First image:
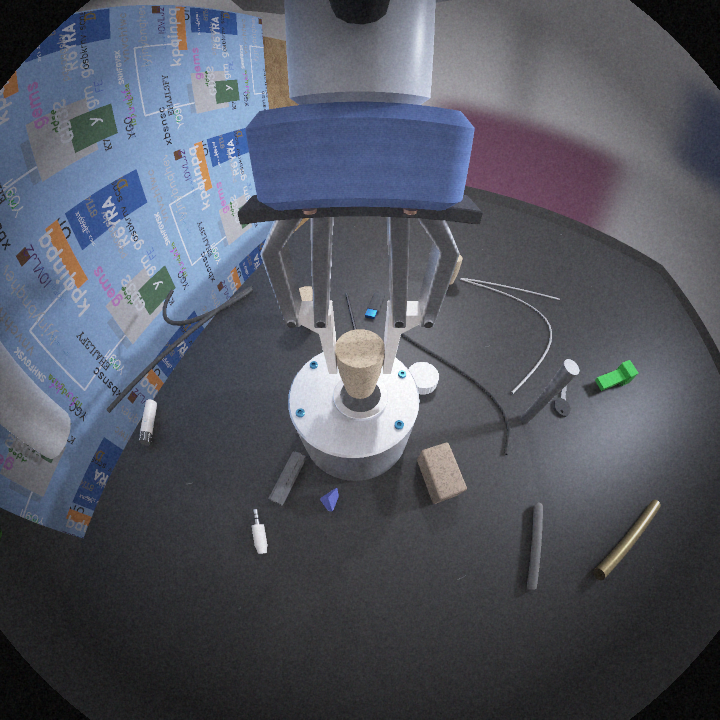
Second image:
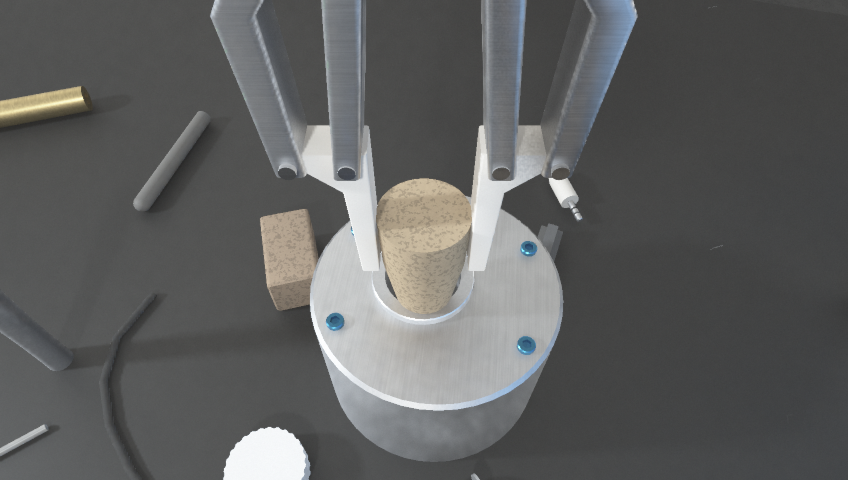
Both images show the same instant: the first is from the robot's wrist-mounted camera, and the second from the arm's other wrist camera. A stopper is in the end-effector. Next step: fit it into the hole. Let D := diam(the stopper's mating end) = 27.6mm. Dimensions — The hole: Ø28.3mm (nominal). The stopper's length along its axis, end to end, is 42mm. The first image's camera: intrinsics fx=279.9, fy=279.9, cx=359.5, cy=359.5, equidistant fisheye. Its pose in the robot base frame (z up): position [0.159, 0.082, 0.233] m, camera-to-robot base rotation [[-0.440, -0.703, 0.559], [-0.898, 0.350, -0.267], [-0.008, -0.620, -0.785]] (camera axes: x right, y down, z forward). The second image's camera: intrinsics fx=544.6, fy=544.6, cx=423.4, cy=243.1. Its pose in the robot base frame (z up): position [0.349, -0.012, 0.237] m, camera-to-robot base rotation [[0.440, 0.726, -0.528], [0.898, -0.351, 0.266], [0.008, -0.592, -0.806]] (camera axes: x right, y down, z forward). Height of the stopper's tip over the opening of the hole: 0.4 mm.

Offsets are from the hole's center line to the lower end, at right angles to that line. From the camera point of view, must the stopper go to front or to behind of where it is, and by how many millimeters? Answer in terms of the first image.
To front, 6.6 mm
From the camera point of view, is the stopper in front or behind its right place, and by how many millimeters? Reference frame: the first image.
Behind, 6.6 mm
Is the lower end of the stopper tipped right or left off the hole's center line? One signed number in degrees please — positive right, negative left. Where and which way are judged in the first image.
0
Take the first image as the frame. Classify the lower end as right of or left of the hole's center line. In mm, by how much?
0.3 mm left
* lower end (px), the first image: (359, 385)
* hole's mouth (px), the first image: (360, 394)
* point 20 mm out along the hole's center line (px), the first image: (360, 377)
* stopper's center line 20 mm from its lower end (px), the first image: (359, 369)
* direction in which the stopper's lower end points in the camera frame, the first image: [0.00, 0.61, 0.80]
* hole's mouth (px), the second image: (422, 274)
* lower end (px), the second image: (423, 289)
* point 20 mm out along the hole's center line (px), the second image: (423, 242)
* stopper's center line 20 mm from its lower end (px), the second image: (423, 256)
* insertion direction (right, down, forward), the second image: [-0.01, 0.59, 0.81]
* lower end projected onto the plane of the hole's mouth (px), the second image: (423, 289)
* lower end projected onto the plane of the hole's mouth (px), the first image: (359, 386)
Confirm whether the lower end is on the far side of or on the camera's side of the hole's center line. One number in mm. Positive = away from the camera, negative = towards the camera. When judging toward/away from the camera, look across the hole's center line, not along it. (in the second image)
-6.5
